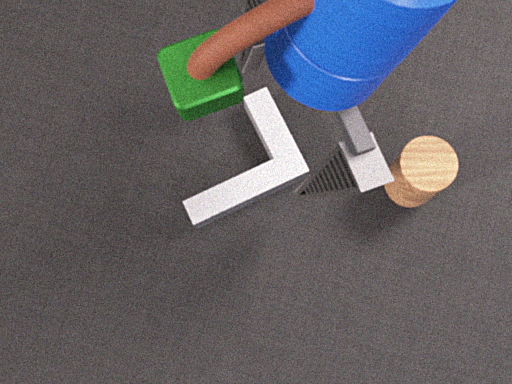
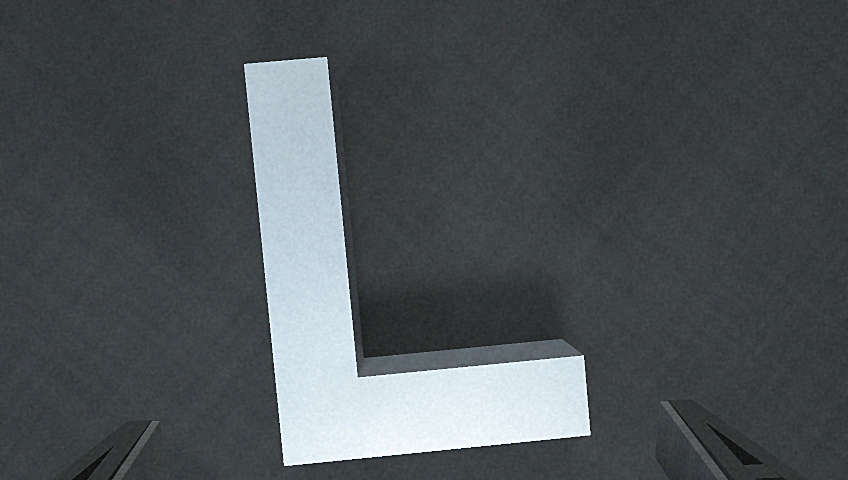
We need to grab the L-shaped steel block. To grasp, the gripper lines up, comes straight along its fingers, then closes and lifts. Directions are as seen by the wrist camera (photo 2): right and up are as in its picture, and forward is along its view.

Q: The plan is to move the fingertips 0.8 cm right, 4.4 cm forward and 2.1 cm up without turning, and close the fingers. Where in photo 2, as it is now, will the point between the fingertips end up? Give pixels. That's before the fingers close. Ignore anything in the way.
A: [444, 310]

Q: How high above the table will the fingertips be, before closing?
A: 0.7 cm

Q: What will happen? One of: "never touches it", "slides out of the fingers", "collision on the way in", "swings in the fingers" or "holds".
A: holds

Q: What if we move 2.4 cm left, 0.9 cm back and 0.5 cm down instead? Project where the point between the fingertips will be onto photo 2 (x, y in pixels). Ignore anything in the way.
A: [284, 477]

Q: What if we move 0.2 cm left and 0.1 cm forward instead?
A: [403, 436]

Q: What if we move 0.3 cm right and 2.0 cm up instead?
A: [431, 336]

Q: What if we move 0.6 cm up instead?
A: [413, 410]

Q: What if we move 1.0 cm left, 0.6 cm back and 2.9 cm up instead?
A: [359, 297]
